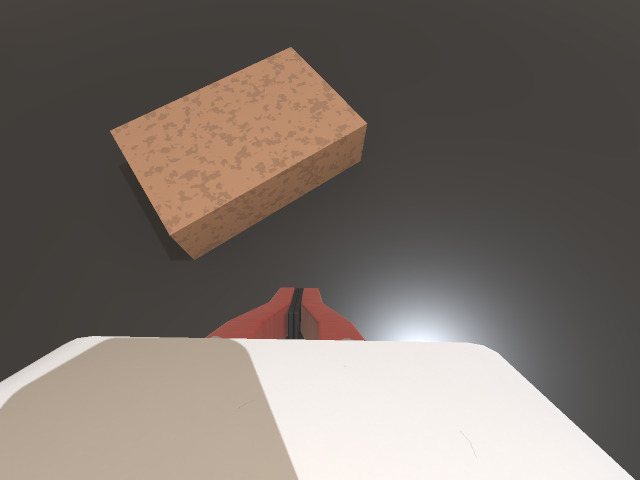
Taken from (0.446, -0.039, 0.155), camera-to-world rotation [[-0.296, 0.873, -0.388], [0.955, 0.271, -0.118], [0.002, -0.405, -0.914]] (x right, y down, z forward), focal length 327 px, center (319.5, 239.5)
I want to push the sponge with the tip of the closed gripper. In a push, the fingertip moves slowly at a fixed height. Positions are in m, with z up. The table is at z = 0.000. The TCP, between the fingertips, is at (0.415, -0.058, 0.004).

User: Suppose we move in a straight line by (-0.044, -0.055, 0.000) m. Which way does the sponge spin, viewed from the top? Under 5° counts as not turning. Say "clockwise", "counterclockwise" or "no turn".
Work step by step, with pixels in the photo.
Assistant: The push goes from (299, 301) to (228, 193).
In the photo, it goes mostly up.
The center of mass is at (245, 147). Projected to the push's height, it's at (249, 159).
The push's line passes left of the center of mass.
Pushing up, left of the center of mass, turns it clockwise.
Answer: clockwise
